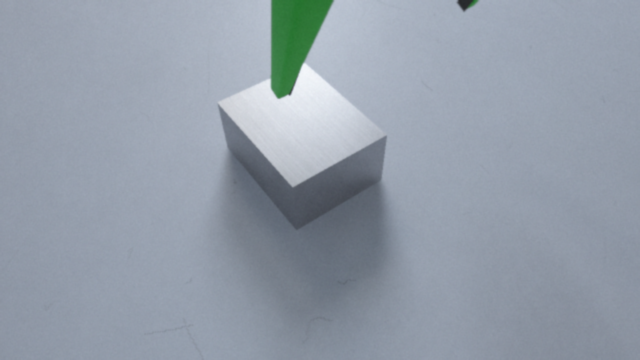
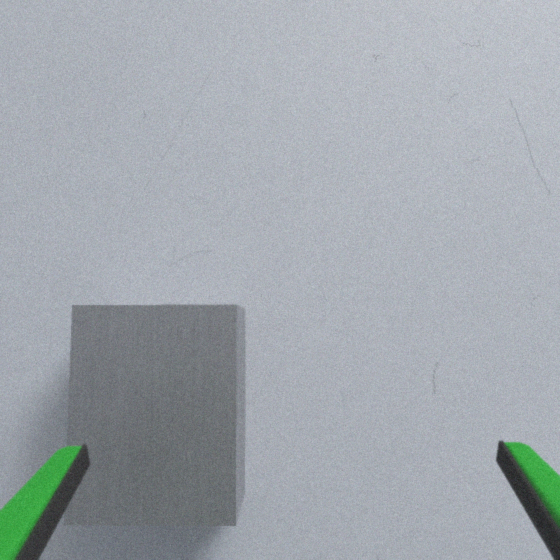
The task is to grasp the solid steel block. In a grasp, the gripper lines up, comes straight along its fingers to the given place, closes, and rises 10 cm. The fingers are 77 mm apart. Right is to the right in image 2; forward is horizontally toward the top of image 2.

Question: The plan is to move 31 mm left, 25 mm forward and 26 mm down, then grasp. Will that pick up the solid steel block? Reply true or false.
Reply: true

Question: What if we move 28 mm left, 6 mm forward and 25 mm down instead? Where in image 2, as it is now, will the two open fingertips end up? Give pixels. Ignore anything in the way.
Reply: [16, 404] and [335, 401]
